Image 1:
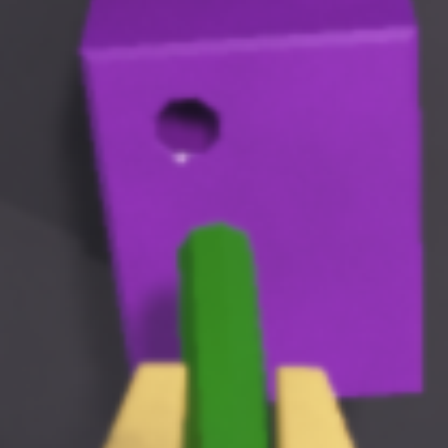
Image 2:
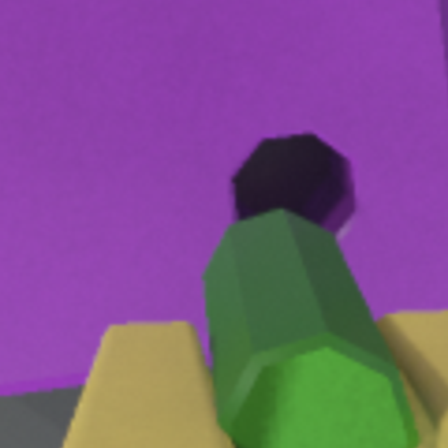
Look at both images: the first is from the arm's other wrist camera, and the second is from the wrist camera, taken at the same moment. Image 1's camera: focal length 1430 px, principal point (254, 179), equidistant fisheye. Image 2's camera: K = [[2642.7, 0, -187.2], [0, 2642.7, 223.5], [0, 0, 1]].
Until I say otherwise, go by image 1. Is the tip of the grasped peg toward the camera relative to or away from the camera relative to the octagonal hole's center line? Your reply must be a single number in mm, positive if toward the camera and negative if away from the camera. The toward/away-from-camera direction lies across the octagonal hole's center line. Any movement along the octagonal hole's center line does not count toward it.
-0.1

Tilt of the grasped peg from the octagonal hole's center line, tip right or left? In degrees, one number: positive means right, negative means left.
-3

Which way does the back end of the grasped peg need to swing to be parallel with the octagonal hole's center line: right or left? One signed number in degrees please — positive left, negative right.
3

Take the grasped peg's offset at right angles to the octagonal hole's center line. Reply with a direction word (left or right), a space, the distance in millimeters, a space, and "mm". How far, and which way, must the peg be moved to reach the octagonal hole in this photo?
left 4.5 mm

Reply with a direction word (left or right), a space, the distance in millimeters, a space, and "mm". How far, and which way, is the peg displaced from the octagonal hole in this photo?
right 4.5 mm

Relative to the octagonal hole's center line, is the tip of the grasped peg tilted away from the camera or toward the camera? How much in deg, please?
Toward, 4 degrees

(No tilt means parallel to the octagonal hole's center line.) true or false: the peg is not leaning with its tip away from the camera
true

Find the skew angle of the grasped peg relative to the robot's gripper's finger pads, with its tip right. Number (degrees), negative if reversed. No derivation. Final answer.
-4

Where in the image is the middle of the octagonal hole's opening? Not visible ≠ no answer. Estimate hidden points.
(186, 128)

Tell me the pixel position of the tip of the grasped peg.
(215, 249)

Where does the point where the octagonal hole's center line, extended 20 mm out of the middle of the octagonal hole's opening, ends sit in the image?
(181, 204)

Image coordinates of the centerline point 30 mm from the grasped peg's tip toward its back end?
(227, 421)

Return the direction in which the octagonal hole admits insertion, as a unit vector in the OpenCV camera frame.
[-0.01, -0.52, 0.85]

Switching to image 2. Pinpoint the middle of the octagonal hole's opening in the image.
(295, 194)

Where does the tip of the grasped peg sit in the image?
(275, 279)

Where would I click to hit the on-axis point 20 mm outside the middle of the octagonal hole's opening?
(327, 248)

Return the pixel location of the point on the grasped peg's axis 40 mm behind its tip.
(309, 398)

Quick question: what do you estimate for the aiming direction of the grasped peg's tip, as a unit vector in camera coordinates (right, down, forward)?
[0.13, -0.13, 0.98]

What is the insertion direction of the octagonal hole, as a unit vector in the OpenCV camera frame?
[0.07, -0.20, 0.98]

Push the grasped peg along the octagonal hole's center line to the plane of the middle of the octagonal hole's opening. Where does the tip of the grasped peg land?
(235, 194)

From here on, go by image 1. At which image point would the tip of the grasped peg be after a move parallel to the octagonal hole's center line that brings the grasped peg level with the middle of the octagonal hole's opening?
(219, 130)
